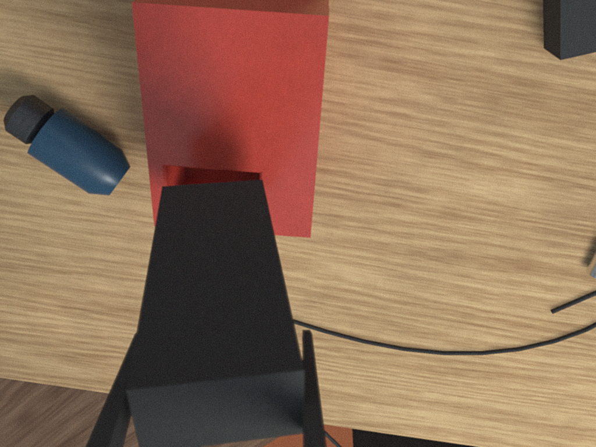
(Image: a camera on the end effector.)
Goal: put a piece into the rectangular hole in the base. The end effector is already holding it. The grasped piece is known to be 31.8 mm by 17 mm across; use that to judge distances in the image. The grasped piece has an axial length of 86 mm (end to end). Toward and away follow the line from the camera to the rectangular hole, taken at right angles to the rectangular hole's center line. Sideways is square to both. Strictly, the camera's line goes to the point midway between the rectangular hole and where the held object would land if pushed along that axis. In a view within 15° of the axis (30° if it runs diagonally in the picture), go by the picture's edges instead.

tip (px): (215, 206)
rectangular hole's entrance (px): (212, 193)
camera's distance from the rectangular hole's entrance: 19.4 cm
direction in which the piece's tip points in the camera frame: [-0.15, -0.48, 0.87]
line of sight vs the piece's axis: 26.8°
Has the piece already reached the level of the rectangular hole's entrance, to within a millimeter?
no
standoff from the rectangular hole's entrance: 16.6 mm
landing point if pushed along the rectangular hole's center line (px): (223, 183)
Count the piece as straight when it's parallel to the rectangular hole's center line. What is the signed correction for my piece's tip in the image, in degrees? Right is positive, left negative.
9.2°
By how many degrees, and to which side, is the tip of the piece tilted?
9.2° to the left
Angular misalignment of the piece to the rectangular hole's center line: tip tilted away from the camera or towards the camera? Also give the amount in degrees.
6.8° away
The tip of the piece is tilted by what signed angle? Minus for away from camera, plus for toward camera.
-6.8°
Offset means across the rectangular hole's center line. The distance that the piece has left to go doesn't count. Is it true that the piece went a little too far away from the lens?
No
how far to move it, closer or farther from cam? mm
farther, 5.4 mm
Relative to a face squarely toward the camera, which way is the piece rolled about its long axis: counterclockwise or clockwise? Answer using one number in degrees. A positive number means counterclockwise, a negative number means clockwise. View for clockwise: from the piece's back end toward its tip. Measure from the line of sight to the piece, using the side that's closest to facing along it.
3.2
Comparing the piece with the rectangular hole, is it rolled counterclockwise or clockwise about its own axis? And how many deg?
3.5° counterclockwise
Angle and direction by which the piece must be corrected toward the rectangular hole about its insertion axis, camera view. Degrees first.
3.5° clockwise
